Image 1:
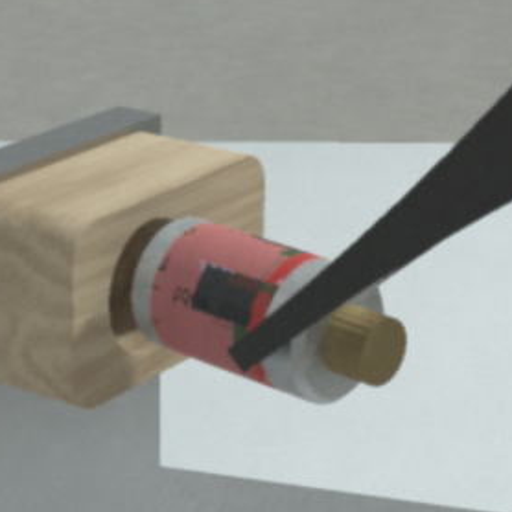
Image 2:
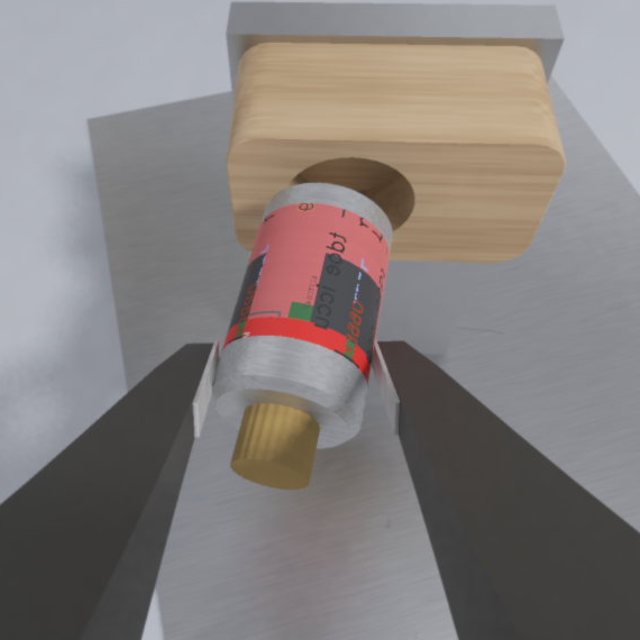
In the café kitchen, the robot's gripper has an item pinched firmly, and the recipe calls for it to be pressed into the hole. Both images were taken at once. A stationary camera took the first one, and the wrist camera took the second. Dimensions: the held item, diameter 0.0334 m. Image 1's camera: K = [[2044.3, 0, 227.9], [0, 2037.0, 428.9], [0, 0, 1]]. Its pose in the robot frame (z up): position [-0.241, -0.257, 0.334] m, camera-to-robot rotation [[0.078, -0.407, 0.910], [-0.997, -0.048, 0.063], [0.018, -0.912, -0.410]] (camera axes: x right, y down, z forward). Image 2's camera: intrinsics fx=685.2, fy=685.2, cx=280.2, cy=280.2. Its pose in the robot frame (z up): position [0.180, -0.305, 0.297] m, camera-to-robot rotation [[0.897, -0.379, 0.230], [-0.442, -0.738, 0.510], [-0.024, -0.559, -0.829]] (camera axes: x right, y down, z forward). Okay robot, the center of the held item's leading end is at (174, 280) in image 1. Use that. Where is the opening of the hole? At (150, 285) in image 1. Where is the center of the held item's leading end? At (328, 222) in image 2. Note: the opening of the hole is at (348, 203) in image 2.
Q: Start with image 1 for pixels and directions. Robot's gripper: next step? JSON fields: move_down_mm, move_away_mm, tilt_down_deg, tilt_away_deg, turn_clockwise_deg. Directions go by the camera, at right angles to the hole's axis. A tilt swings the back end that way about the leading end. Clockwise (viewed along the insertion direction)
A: {"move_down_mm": 2.8, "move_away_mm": 7.3, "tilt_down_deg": -4, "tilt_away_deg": 9, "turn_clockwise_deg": 0}

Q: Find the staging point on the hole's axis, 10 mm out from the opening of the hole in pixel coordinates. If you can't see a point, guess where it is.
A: (182, 294)

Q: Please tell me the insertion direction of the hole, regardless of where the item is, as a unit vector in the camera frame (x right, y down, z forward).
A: [-0.83, -0.24, 0.50]

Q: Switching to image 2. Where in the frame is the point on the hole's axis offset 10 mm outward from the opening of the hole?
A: (348, 232)

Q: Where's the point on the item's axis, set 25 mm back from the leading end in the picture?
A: (309, 302)

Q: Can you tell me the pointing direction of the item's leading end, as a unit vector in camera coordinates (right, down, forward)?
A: [0.22, -0.81, 0.54]

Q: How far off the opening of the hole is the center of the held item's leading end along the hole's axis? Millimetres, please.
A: 11 mm

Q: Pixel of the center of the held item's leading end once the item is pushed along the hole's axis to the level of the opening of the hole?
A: (329, 189)

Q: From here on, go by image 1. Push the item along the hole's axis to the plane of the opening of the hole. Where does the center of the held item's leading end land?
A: (138, 271)
